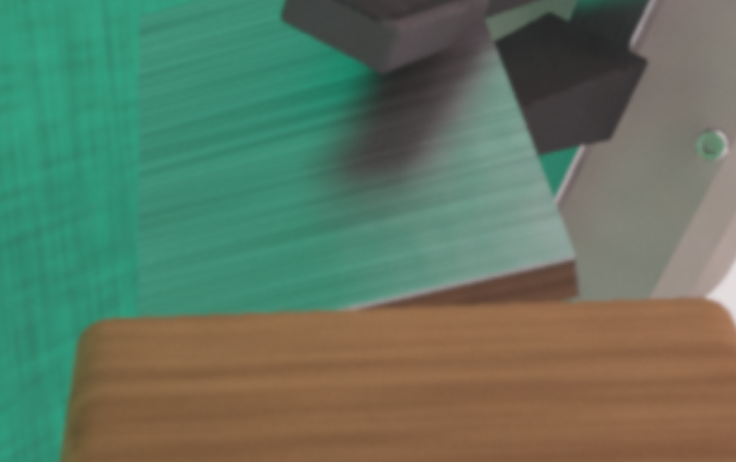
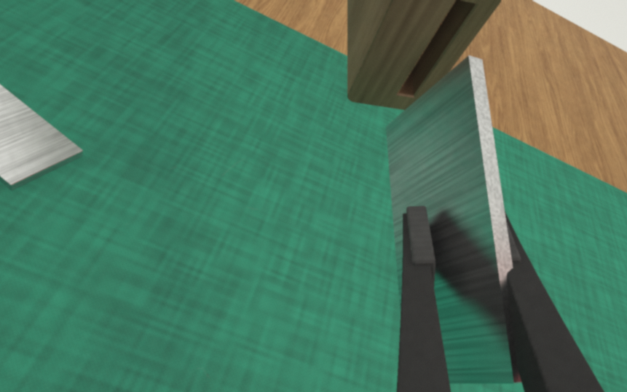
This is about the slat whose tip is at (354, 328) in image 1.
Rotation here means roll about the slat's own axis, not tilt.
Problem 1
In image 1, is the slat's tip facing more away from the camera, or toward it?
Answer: Toward
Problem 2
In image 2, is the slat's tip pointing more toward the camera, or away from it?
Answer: Away
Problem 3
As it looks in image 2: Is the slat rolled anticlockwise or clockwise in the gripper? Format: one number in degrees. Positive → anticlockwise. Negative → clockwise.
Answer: -31
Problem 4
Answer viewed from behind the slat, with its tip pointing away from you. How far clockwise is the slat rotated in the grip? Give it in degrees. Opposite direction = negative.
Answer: 31
